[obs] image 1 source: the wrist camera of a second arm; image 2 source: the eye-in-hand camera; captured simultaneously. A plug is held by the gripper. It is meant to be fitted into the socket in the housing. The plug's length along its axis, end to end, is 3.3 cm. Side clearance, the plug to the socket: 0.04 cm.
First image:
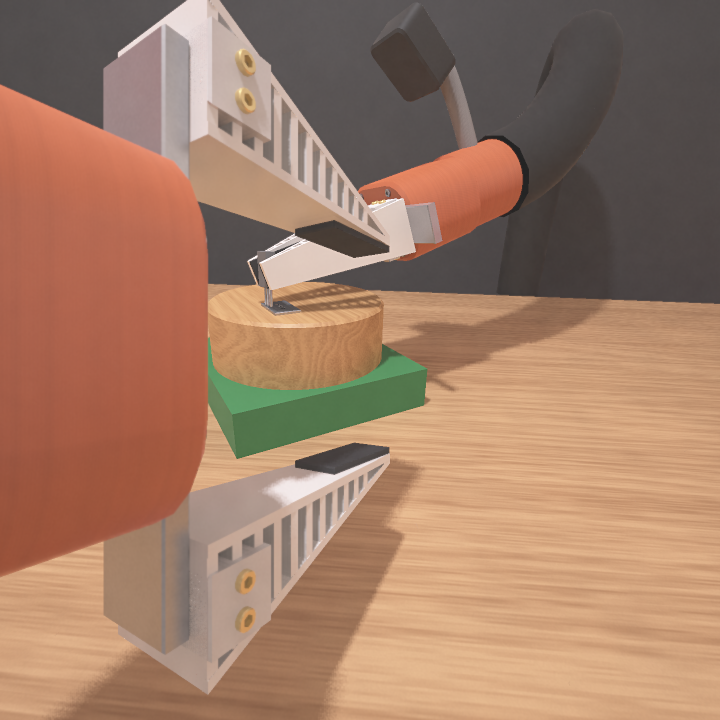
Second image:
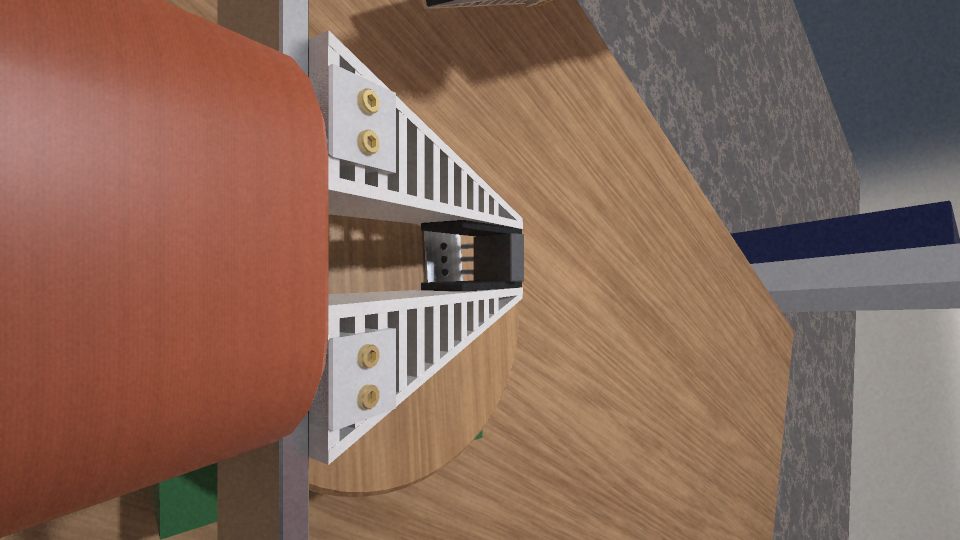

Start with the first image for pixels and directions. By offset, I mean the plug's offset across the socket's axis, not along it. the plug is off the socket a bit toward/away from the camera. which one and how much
toward, 2 mm
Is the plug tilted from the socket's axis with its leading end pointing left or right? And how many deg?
0°
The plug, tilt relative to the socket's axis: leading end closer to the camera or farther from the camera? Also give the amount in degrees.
6° closer
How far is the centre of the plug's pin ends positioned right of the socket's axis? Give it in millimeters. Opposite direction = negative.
-7
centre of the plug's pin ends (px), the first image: [268, 305]
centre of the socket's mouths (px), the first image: [280, 306]
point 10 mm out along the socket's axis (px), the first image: [279, 290]
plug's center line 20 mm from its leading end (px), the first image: [267, 273]
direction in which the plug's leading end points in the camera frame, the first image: [0.00, 0.96, 0.28]
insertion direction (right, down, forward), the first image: [-0.02, 0.93, 0.38]
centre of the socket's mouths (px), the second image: [444, 259]
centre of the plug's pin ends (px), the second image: [462, 259]
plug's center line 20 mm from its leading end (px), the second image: [493, 258]
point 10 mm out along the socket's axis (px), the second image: [459, 256]
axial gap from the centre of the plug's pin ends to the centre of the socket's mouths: 1 mm
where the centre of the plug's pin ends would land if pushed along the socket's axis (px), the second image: [460, 259]
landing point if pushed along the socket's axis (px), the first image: [269, 307]
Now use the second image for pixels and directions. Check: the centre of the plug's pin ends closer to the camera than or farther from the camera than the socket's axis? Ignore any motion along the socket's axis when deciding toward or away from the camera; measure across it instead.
farther
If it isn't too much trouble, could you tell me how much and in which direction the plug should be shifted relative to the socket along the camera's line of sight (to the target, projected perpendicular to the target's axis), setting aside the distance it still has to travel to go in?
8 mm toward the camera
